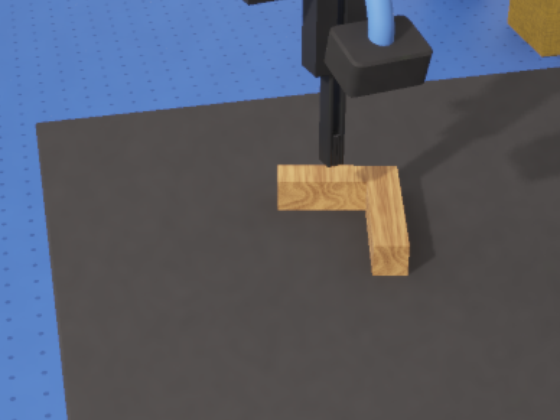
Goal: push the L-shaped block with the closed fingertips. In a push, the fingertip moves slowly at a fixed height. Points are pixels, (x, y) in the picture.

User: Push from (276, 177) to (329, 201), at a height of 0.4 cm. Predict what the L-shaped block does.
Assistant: It slides, and turns counterclockwise by about 15° (seen from above).
